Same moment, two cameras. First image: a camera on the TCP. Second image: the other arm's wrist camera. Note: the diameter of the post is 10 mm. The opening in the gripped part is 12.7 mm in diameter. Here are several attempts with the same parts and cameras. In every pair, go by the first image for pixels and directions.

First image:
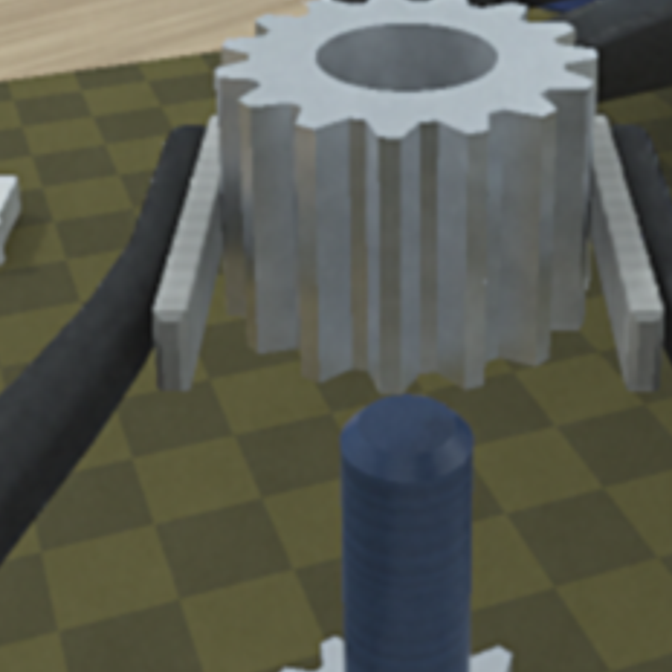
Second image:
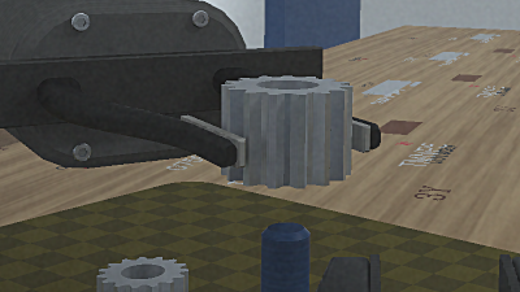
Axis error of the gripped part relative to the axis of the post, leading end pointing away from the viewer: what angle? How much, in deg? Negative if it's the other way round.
0

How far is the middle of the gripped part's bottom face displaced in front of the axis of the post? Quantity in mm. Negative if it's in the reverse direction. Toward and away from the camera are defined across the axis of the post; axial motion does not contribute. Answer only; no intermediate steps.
0.0

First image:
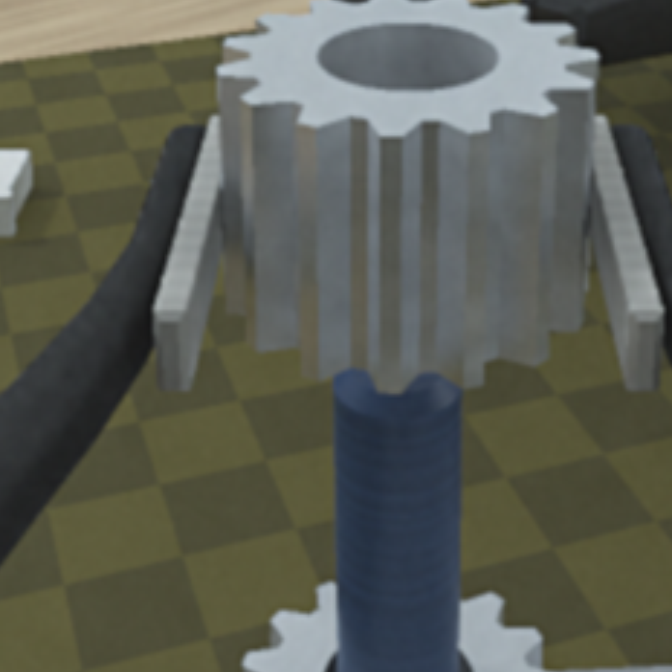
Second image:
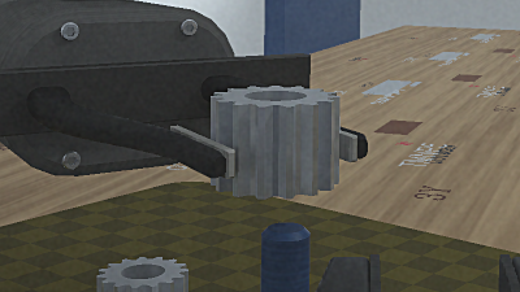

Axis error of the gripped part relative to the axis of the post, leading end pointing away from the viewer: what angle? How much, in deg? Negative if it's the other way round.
0

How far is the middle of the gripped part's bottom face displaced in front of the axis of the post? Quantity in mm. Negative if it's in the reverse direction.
3.5

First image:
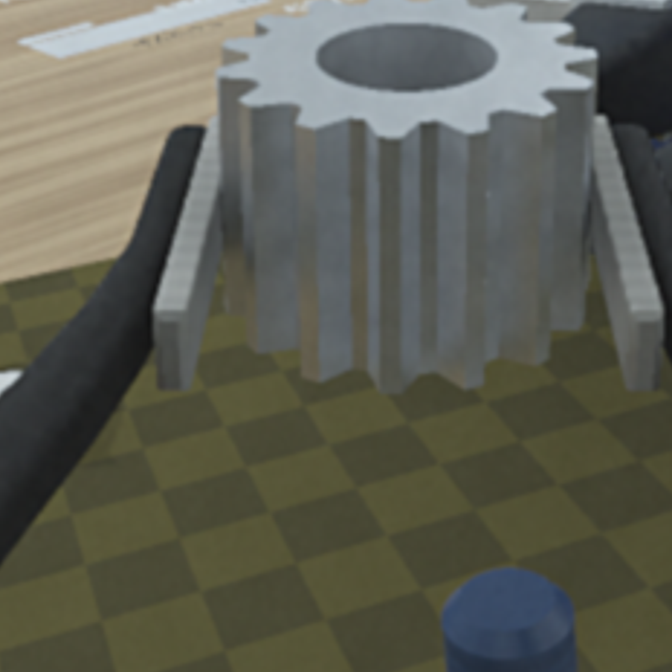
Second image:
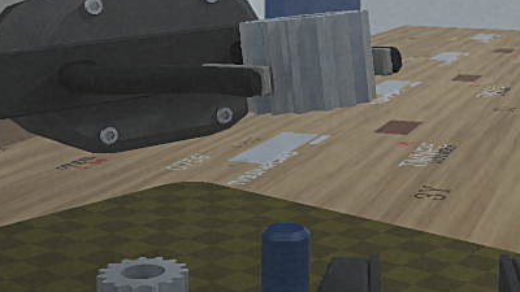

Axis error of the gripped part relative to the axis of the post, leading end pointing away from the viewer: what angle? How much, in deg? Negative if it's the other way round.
6

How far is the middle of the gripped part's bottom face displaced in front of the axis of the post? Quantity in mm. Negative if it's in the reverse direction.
-0.8
